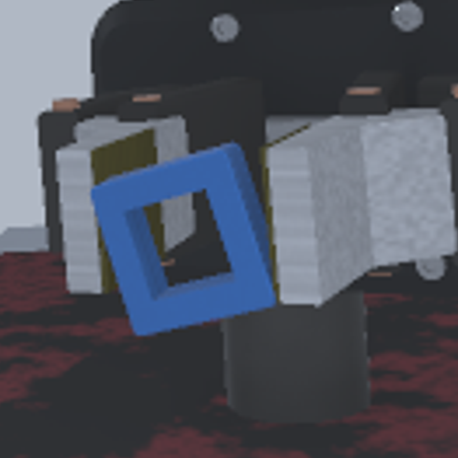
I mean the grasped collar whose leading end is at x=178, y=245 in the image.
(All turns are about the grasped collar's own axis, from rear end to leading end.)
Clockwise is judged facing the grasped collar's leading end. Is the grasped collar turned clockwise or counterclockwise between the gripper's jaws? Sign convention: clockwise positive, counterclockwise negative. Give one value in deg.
-14
